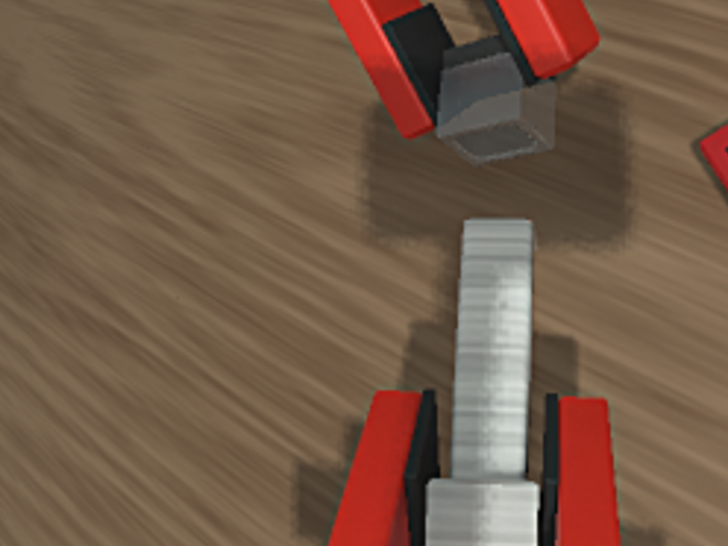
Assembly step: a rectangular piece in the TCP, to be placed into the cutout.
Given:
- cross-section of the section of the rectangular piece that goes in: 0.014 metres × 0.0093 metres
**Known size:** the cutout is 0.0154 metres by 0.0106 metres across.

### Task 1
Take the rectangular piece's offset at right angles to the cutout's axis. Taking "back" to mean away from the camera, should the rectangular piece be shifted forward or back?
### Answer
back
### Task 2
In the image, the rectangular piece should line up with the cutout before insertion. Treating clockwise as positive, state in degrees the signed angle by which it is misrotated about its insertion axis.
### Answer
+23.7°
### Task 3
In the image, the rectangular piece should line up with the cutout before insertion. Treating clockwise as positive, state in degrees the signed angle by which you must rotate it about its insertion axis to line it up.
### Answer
-23.7°
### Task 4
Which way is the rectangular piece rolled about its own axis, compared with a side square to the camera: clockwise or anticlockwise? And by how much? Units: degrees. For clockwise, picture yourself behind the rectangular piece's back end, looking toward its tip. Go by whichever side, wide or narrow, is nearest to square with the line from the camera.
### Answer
anticlockwise, 6.3°
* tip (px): (500, 228)
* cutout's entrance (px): (495, 143)
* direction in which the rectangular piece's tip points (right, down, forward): [0.03, -0.97, 0.25]
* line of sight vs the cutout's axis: 61.1°
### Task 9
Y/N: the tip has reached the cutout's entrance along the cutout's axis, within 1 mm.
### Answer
no
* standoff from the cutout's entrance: 21.5 mm
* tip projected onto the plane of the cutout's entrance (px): (504, 135)
